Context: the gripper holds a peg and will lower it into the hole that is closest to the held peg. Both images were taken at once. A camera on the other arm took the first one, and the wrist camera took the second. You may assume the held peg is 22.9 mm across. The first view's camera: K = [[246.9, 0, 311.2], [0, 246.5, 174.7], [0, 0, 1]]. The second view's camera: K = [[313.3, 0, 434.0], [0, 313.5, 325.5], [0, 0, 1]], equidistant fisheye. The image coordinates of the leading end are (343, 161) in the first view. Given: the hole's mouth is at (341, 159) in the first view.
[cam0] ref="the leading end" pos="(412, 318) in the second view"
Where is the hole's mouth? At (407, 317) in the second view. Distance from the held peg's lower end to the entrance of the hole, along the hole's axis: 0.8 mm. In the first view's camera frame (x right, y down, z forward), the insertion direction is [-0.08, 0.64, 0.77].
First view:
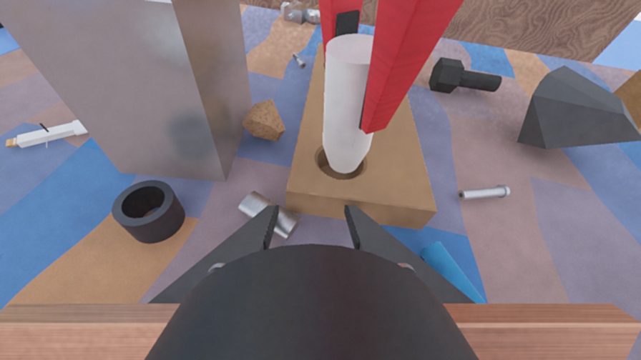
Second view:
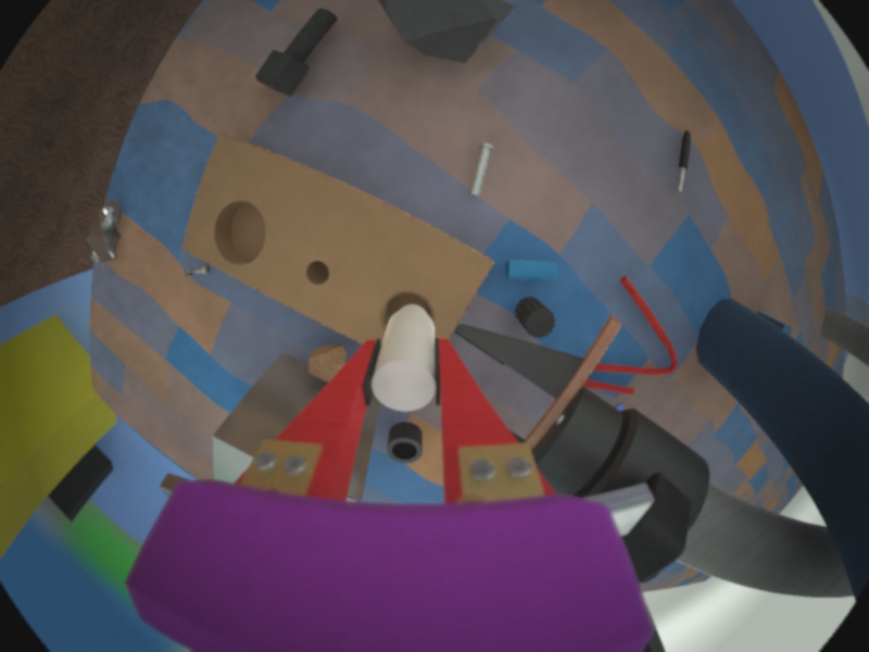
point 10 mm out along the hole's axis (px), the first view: (344, 146)
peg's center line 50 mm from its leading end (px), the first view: (355, 72)
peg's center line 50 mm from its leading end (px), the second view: (405, 372)
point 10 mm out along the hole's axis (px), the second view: (406, 324)
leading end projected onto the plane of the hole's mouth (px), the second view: (412, 317)
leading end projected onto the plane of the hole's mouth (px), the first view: (343, 162)
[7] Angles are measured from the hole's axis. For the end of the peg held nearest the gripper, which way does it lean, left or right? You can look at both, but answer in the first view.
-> left
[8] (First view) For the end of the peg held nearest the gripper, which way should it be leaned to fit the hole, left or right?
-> right
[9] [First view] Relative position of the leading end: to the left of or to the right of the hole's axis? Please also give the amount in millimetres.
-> right, 1.7 mm
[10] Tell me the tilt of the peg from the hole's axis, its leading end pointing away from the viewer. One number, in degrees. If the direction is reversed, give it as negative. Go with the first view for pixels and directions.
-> +2
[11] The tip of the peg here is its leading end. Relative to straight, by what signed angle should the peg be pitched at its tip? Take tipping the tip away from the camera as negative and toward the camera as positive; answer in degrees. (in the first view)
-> +2°
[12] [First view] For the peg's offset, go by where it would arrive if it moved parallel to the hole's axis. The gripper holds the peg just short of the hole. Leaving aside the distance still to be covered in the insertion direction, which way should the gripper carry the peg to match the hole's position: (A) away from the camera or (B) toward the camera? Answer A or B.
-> A
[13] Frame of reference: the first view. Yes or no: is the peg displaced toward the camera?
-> Yes
